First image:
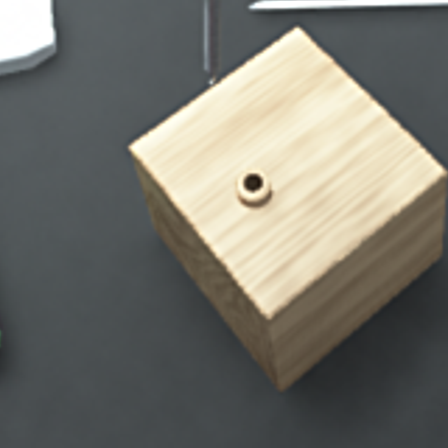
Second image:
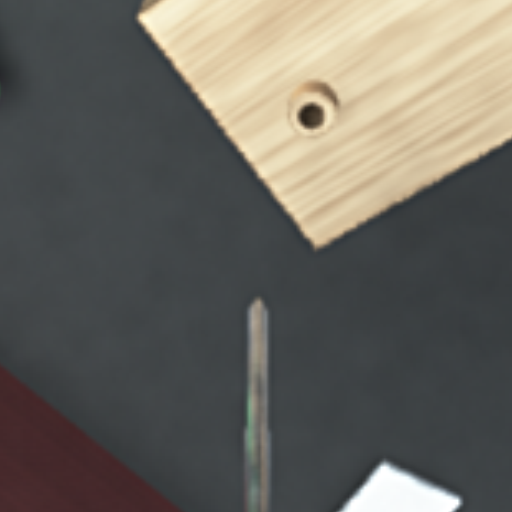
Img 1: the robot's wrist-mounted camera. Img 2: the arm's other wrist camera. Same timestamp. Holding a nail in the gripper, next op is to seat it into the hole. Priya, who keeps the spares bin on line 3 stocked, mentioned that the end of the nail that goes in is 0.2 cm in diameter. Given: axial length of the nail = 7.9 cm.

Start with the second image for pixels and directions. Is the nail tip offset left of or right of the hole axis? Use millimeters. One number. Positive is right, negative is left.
-3
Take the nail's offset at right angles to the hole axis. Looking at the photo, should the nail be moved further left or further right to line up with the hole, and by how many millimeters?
Further right, 3 mm
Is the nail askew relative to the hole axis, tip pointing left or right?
left
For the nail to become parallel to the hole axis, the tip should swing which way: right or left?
right
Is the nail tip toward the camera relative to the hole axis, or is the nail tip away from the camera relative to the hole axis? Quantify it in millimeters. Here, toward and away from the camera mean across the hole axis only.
away, 3 mm
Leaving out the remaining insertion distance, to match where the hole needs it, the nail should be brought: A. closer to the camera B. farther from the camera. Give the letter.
A
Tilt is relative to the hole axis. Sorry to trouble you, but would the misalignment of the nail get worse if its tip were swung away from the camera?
Yes
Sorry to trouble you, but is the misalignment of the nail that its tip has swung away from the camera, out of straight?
Yes
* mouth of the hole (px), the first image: [252, 182]
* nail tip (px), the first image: [213, 82]
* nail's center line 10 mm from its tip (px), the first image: [213, 34]
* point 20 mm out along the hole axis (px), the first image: [242, 120]
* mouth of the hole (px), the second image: [311, 116]
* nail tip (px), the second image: [257, 299]
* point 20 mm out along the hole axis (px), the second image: [298, 201]
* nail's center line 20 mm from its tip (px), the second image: [257, 391]
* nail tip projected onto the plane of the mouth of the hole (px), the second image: [287, 136]
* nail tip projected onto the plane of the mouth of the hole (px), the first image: [235, 199]
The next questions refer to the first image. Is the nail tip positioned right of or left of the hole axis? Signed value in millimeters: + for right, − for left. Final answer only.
-3
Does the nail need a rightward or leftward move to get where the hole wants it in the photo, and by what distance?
Rightward, 3 mm
